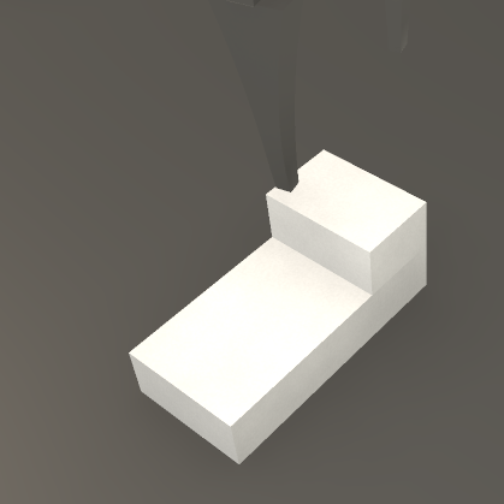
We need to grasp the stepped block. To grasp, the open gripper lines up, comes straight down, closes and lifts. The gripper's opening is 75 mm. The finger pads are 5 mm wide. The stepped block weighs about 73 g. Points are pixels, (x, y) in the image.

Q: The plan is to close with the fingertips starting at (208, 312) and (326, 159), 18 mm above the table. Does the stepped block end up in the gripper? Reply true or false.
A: false
